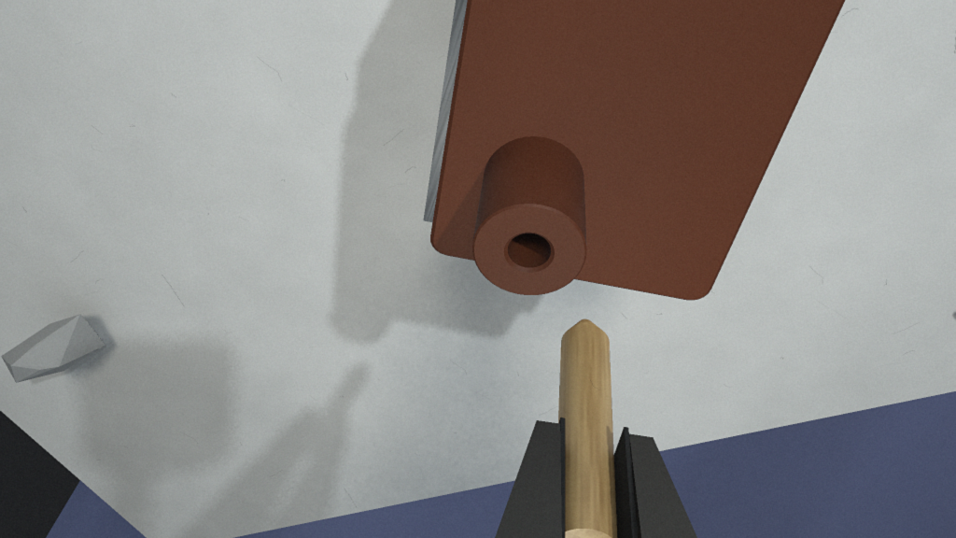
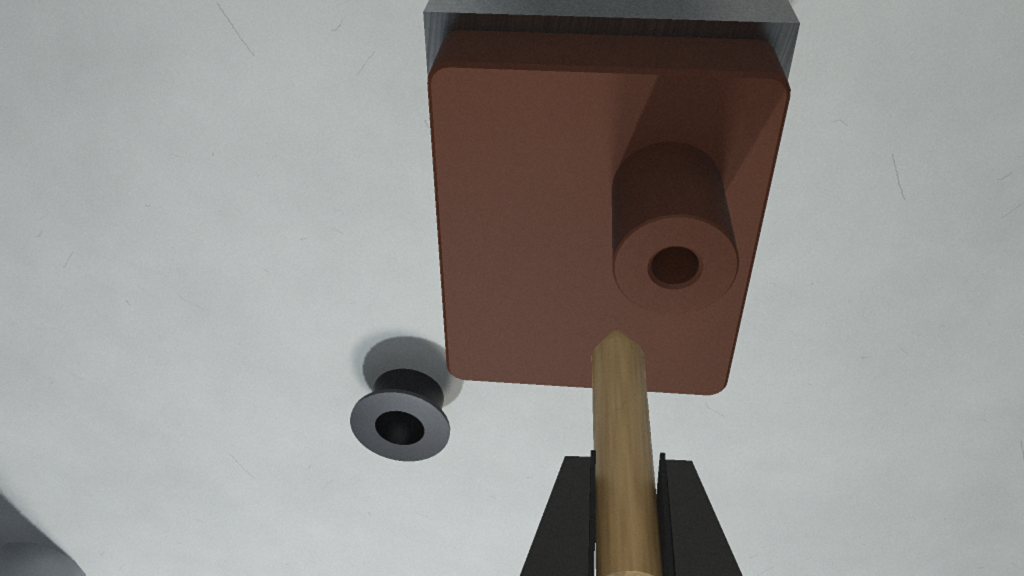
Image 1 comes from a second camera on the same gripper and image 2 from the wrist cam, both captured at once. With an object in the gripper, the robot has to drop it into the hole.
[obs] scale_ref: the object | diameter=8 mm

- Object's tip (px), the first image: (585, 324)
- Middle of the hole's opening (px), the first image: (529, 252)
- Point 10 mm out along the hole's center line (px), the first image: (527, 286)
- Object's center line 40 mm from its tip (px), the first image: (585, 525)
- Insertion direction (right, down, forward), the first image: [0.09, -0.60, 0.79]
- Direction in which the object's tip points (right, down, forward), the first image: [0.11, -0.57, 0.81]
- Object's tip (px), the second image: (616, 335)
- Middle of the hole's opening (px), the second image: (675, 267)
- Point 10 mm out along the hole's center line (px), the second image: (679, 304)
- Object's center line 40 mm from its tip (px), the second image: (628, 564)
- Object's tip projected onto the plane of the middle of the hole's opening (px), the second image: (615, 267)
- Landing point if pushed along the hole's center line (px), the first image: (583, 260)
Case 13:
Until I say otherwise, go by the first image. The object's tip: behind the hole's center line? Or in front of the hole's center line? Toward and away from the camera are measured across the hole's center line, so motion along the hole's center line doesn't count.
Behind
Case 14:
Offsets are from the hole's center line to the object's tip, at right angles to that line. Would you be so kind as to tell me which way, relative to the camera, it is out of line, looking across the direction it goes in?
Away from the camera
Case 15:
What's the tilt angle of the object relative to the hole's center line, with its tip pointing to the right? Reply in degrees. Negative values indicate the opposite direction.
1
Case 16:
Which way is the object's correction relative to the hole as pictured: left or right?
Left
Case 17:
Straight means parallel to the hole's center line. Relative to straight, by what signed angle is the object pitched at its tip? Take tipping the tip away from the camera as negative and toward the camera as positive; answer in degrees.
-2°
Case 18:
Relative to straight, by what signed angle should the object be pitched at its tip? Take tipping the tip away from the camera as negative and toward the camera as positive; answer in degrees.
+2°
